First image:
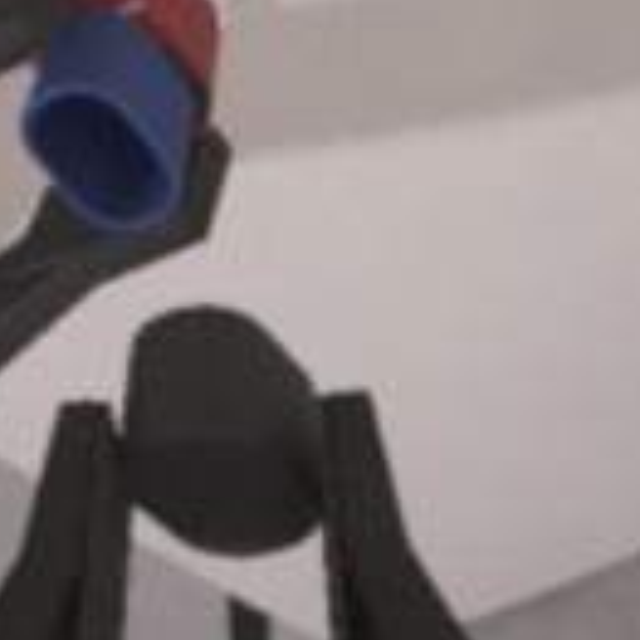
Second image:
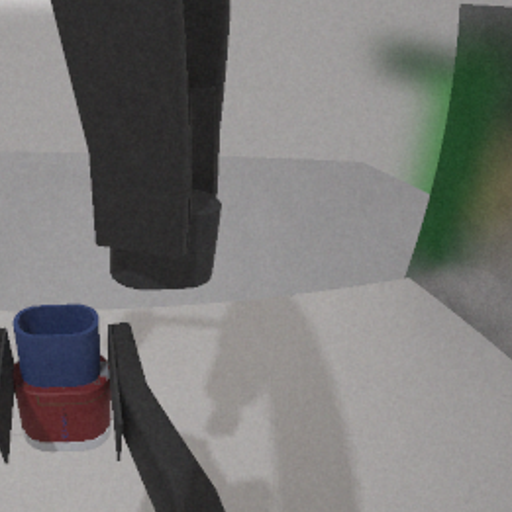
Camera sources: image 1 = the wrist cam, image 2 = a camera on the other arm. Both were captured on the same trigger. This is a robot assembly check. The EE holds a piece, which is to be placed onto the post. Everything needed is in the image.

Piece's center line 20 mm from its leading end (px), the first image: [219, 490]
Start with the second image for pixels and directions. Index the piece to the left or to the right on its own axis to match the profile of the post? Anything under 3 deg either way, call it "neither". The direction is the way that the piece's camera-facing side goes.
neither
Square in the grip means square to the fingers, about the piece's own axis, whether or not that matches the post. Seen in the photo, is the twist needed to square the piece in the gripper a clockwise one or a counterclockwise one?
It's a clockwise twist.
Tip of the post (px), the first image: [100, 159]
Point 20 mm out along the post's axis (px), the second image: [50, 261]
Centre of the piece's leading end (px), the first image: [224, 373]
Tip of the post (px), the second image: [55, 319]
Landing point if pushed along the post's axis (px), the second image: [159, 312]
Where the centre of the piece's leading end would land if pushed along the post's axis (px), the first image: [228, 302]
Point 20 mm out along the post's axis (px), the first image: [76, 255]
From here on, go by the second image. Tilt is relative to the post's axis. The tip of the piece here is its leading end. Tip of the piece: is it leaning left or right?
Left.
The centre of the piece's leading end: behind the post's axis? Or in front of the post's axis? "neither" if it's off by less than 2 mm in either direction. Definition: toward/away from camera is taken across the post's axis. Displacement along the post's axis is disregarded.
Behind
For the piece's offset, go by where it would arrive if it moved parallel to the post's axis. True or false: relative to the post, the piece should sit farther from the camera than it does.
False
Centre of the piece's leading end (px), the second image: [160, 271]
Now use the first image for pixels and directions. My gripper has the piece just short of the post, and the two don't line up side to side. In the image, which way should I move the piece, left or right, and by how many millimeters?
Left, 21.0 mm
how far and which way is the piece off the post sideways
21.0 mm right
